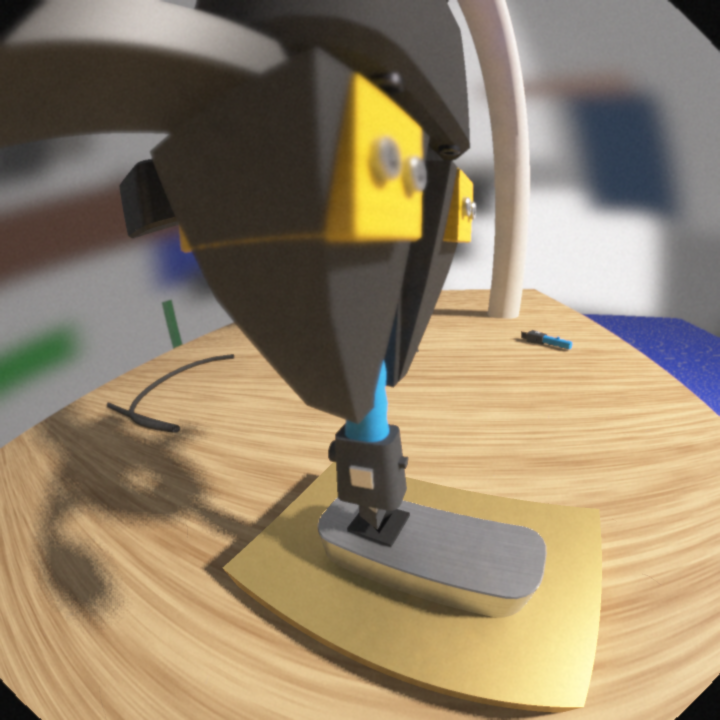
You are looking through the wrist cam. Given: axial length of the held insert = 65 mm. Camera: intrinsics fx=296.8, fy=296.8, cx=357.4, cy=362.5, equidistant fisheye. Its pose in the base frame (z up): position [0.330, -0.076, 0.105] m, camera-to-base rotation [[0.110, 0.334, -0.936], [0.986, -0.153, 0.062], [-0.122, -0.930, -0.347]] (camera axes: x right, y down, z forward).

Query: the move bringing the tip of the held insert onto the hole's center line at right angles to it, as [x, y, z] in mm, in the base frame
[-1.2, 1.2, 0.0]
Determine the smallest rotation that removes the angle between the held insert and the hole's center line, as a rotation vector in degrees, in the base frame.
[3, 4, 0]
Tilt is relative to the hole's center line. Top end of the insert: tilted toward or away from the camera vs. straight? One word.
away
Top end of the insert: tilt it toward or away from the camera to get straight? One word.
toward
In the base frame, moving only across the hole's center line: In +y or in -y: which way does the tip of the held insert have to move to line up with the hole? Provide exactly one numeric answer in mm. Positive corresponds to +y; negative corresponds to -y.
1
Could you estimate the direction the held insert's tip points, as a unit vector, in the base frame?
[0.06, -0.04, -1.00]
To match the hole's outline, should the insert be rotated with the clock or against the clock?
with
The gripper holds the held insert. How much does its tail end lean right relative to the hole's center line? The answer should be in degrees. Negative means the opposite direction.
2
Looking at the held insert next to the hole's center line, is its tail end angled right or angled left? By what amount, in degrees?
2° right
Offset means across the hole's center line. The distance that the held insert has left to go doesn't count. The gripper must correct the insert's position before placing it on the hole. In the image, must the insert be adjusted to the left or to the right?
To the right
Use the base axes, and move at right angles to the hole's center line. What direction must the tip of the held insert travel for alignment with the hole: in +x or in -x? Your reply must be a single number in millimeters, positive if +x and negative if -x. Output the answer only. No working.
-1
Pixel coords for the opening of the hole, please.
(378, 520)
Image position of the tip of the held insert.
(374, 519)
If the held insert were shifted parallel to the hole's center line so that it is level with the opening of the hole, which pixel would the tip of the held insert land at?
(375, 524)
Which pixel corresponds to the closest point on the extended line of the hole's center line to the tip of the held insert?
(377, 515)
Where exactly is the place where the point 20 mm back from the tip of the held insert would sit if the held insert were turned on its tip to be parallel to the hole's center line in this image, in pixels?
(367, 471)
